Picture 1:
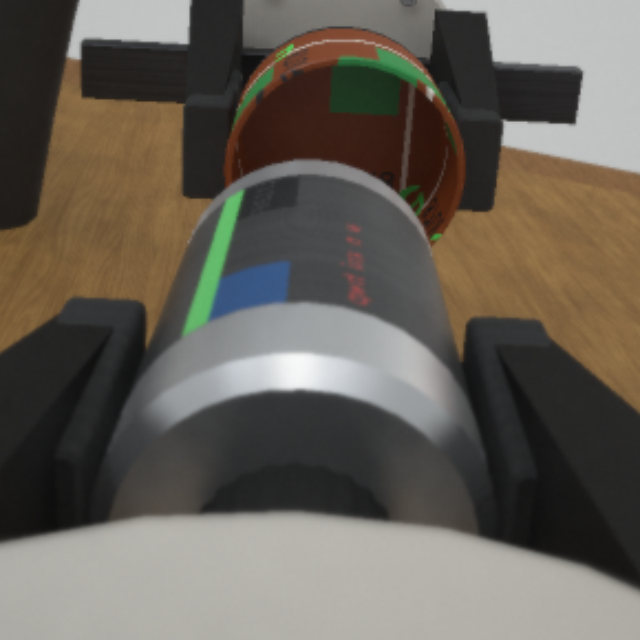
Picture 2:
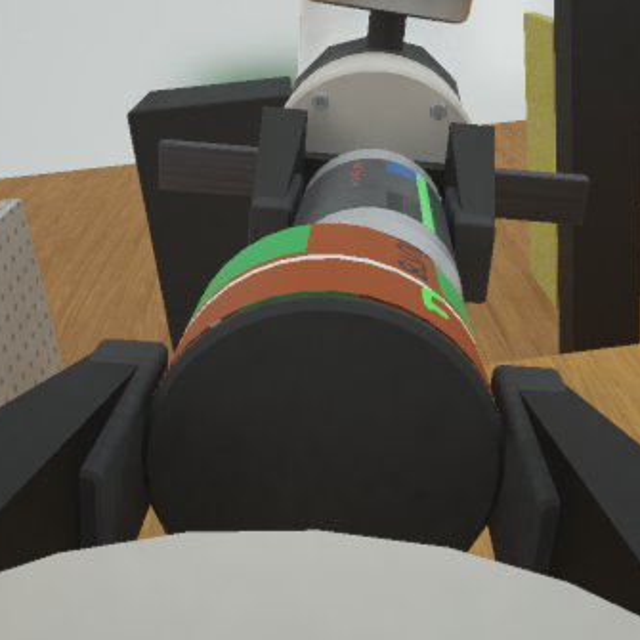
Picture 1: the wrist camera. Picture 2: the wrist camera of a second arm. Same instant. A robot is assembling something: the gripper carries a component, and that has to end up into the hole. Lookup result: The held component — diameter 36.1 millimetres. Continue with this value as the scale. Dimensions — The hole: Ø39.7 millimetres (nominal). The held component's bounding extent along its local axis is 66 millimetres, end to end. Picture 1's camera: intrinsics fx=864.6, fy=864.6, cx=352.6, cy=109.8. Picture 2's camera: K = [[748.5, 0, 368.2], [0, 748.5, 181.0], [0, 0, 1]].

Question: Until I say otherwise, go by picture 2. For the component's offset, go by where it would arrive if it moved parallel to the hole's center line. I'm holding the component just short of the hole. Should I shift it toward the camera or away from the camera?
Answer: I should shift it toward the camera.
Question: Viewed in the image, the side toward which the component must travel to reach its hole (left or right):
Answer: Left
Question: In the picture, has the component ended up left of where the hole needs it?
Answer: No
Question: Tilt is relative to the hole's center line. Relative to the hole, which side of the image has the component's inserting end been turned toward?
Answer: Left
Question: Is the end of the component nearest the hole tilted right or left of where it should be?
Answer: left
